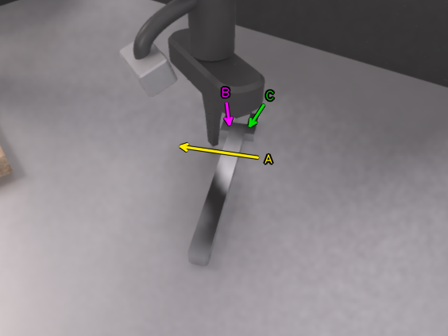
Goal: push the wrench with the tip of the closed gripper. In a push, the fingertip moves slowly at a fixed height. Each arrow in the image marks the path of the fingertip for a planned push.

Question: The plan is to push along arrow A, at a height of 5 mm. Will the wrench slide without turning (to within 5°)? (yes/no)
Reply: no
